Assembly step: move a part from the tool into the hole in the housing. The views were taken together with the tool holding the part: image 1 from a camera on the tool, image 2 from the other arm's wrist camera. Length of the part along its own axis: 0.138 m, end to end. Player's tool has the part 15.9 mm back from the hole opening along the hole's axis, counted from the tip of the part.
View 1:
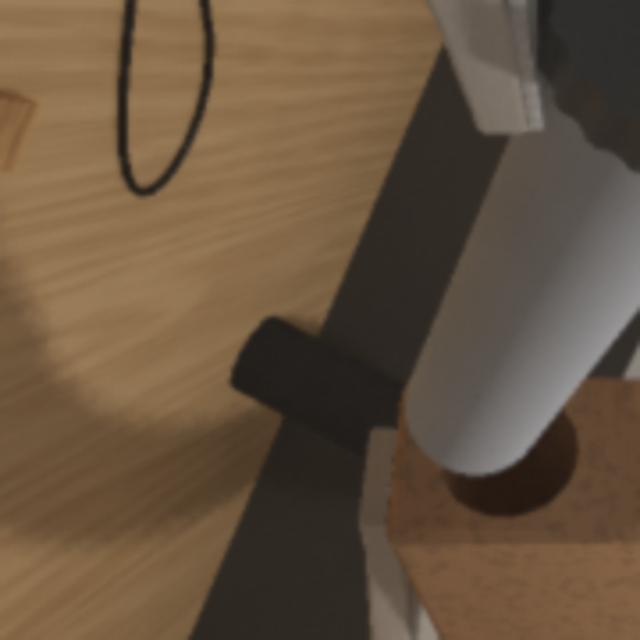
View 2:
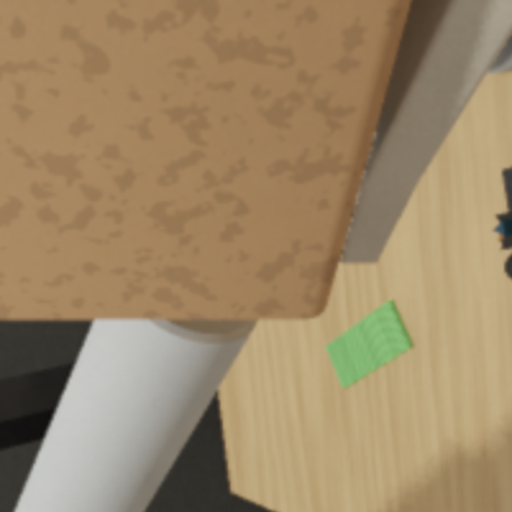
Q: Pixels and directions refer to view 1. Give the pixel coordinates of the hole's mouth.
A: (508,451)

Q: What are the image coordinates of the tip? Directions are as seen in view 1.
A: (473,408)

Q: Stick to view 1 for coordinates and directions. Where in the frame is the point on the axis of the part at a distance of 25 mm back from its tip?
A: (497,367)

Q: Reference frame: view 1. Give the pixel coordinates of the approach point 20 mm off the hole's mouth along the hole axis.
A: (496,407)

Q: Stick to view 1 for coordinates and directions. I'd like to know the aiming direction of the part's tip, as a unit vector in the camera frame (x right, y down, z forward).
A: [-0.29, 0.39, 0.87]

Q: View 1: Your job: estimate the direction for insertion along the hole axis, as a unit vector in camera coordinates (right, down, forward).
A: [0.03, 0.55, 0.84]

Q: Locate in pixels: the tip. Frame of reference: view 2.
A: (191,283)

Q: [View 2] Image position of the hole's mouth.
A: (163,232)

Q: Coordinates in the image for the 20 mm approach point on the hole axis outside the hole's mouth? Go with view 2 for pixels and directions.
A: (161,306)

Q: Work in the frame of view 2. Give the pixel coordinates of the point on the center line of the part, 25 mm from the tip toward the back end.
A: (146,372)

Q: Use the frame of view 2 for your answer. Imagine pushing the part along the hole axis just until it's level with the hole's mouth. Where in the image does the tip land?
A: (196,223)

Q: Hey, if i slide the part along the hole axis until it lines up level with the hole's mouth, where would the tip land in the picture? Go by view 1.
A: (483,444)

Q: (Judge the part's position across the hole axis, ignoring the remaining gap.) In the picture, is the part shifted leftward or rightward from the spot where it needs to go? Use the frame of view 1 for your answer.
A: It's shifted leftward.

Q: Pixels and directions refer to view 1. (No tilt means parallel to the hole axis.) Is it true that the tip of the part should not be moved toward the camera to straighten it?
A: No

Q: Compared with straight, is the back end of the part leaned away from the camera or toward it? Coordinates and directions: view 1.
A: Toward the camera

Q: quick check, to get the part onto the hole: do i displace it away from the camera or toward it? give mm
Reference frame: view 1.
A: toward the camera, 3 mm

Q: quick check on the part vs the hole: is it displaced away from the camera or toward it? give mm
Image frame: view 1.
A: away from the camera, 3 mm

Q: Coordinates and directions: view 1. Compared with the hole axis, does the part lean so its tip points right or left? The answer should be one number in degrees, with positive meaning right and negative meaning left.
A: -15
